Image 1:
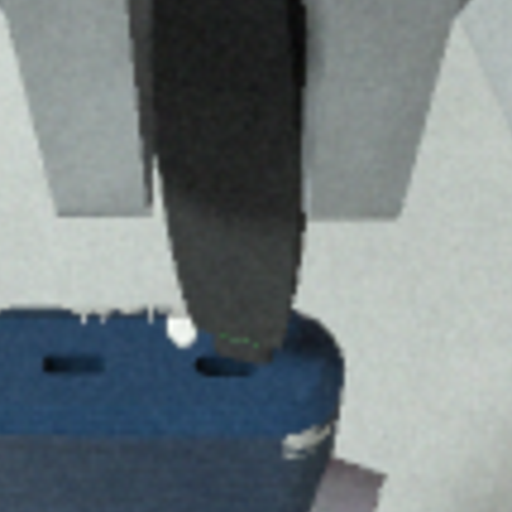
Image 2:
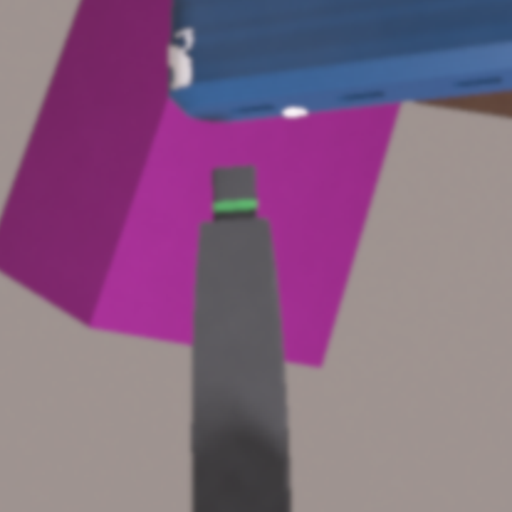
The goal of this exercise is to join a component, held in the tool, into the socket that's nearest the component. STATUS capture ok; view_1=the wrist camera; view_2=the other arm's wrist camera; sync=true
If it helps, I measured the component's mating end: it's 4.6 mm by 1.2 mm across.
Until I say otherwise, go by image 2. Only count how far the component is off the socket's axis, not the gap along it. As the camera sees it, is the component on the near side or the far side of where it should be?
the near side
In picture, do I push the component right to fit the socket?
Yes
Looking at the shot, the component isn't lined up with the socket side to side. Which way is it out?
Left
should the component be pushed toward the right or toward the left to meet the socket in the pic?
toward the right
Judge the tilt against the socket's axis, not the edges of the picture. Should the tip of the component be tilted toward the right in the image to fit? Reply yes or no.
yes
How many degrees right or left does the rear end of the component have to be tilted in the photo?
2° left.
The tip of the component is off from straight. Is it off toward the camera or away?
toward
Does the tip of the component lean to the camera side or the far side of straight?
It leans to the camera side, by 2°.
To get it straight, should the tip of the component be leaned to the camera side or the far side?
Lean it 2° to the far side.
